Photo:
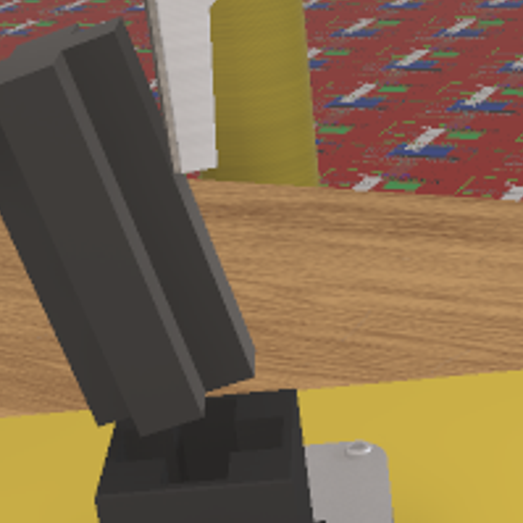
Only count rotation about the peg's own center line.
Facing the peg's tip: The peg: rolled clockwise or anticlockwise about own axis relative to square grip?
Anticlockwise
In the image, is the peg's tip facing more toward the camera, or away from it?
Away
